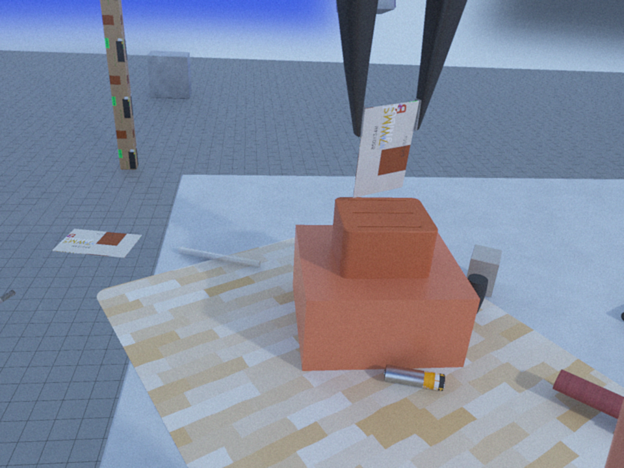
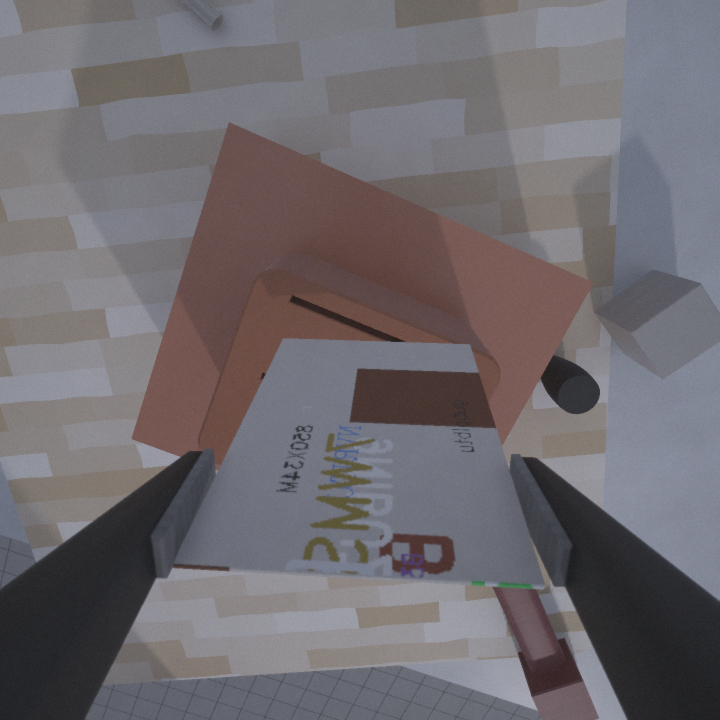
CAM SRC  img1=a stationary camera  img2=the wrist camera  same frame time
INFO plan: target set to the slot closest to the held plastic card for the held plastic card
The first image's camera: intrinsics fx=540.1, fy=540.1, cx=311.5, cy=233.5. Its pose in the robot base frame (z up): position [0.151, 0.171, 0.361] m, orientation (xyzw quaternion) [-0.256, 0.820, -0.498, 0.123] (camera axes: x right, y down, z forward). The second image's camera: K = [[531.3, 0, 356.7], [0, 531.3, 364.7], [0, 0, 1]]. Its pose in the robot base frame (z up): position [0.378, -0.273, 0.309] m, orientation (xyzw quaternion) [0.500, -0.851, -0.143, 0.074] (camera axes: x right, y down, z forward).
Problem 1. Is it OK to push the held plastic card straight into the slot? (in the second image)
Not yet. Swing the held plastic card's rear end 3° to the right and 7° toward the viewer, pivoting on its tip. Roll it 22° clockwise, as seen from its rear end. Move the held plastic card 0.6 mm toward the viewer. Then push it straight in.
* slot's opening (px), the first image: [376, 200]
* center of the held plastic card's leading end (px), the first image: [378, 192]
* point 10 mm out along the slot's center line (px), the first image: [378, 190]
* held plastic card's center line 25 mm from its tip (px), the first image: [381, 168]
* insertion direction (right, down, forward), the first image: [-0.05, 0.88, 0.47]
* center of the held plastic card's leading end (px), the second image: [375, 342]
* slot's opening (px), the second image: [375, 333]
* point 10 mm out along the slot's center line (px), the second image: [376, 342]
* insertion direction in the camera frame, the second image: [0.02, -0.32, 0.95]
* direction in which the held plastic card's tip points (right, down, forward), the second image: [0.07, -0.43, 0.90]
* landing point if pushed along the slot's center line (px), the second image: [375, 335]
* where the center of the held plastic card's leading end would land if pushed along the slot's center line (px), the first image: [377, 200]
